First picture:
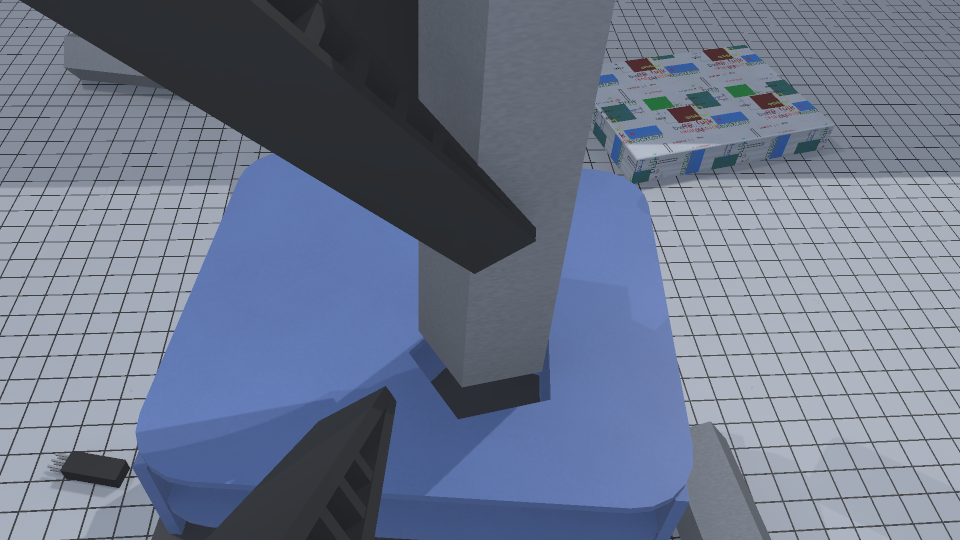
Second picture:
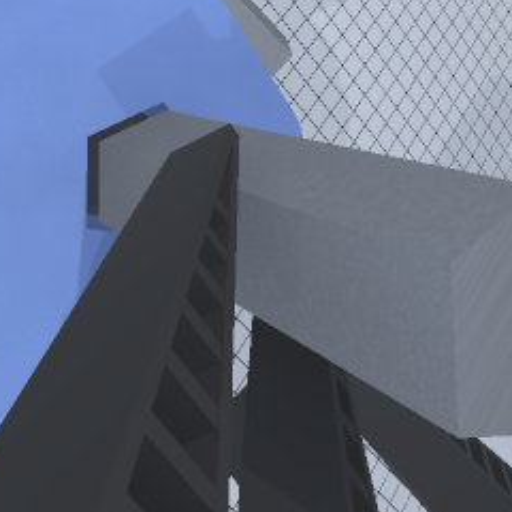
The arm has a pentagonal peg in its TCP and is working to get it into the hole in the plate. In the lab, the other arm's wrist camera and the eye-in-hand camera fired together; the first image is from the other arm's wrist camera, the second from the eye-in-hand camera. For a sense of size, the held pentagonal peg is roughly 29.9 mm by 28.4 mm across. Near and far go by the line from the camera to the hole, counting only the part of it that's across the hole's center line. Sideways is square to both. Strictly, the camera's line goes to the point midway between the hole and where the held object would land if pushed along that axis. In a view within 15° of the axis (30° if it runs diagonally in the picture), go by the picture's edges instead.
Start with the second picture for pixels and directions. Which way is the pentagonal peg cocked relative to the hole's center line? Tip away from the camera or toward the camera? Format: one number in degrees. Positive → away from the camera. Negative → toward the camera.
-0.2
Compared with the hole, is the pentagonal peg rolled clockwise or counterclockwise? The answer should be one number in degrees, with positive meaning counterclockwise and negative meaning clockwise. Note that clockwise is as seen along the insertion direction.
0.0
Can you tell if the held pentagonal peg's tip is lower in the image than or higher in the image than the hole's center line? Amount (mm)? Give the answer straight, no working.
0 mm
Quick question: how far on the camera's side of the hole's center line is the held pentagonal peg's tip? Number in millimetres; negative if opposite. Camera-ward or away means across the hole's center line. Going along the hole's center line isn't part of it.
2
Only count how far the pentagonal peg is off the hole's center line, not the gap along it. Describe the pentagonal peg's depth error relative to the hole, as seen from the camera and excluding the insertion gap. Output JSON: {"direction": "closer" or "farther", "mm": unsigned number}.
{"direction": "closer", "mm": 2}
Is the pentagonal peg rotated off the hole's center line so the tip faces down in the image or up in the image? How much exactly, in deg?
down, 0.4°
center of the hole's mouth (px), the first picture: (486, 357)
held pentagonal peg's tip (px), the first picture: (486, 335)
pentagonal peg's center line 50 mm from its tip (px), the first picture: (504, 162)
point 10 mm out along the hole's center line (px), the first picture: (489, 330)
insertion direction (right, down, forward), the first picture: [-0.05, 0.70, 0.71]
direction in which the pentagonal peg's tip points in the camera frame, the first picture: [-0.06, 0.70, 0.71]
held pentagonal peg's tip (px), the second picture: (148, 173)
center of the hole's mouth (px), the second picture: (143, 173)
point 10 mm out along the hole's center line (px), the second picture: (161, 180)
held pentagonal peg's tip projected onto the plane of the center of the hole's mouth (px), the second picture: (138, 169)
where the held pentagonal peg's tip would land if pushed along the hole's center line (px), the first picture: (485, 351)
